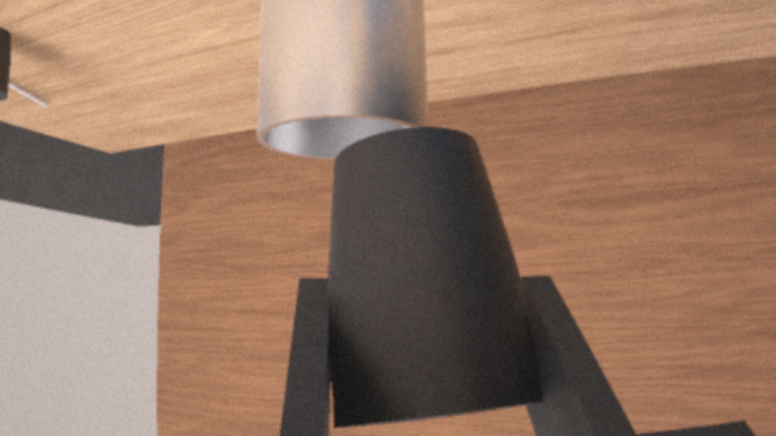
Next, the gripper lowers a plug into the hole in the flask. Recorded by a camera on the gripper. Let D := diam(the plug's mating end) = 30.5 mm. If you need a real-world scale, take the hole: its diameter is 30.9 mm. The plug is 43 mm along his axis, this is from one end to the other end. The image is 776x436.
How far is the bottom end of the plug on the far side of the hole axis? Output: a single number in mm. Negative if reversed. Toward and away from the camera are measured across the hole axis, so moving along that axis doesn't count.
-18.9
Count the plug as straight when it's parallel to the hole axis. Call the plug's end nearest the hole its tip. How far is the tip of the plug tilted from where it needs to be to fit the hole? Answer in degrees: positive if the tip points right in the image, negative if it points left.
-6°
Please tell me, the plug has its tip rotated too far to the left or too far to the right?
Too far to the left.
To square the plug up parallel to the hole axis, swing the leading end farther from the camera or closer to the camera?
closer
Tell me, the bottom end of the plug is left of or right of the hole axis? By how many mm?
right, 11.4 mm
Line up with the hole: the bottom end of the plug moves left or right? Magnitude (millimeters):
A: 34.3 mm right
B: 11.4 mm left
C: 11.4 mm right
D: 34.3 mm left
B
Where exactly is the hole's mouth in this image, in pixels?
(342,139)
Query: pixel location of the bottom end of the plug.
(406,157)
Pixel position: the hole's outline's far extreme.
(345,157)
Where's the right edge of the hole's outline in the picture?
(421,139)
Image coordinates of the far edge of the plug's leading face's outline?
(404,182)
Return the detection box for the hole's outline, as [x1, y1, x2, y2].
[264, 117, 421, 157]
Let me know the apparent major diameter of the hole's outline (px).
157 px
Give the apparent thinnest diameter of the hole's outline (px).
40 px
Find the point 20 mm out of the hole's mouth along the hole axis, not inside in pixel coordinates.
(342,241)
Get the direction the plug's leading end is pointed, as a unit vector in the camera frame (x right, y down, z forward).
[-0.10, -0.93, 0.36]
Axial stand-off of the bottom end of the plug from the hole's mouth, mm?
8.2 mm
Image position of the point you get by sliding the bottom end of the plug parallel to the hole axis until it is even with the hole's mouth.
(405,111)
